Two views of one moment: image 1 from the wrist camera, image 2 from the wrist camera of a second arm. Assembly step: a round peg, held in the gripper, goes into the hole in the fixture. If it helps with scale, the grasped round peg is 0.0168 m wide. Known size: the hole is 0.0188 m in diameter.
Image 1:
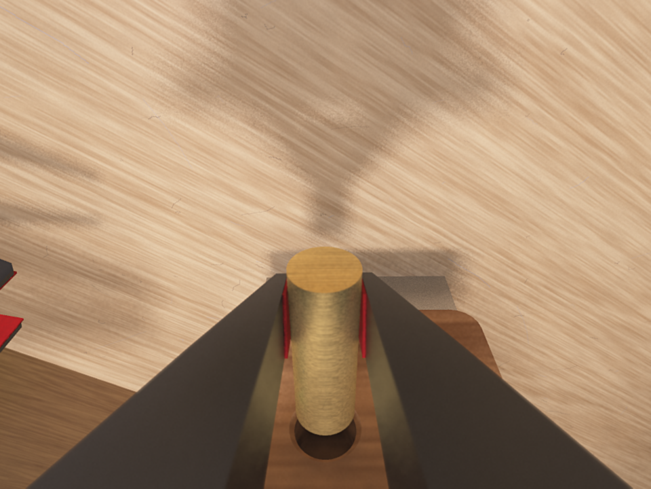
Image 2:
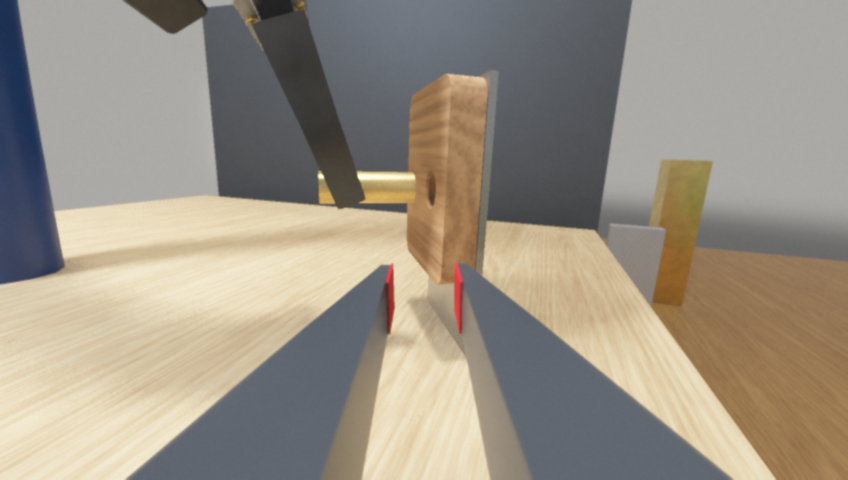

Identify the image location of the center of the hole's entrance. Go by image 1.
(325, 426)

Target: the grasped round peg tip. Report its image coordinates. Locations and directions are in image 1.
(325, 408)

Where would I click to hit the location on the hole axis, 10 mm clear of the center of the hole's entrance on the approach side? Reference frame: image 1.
(325, 406)

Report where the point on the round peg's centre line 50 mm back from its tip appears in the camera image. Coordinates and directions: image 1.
(324, 268)

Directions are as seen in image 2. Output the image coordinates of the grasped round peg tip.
(412, 187)

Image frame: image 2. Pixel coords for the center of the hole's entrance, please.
(430, 189)

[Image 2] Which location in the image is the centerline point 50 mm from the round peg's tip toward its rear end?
(319, 187)

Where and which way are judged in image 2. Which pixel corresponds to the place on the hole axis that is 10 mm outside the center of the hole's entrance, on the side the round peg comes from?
(413, 189)

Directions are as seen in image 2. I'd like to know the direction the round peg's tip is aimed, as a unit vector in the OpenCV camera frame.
[0.97, -0.03, 0.25]

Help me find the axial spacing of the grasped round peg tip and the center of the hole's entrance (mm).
11 mm

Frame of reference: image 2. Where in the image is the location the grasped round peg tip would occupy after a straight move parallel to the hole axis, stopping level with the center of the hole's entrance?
(430, 187)

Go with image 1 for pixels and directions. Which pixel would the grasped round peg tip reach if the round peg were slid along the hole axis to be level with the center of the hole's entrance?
(325, 429)

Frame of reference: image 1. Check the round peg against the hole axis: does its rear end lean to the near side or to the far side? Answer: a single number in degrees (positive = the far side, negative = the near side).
1

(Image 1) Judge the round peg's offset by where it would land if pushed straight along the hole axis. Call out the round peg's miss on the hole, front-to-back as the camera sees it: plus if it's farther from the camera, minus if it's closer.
-1 mm

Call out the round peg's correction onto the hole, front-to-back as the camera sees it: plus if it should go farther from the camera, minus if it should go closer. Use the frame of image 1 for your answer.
+1 mm
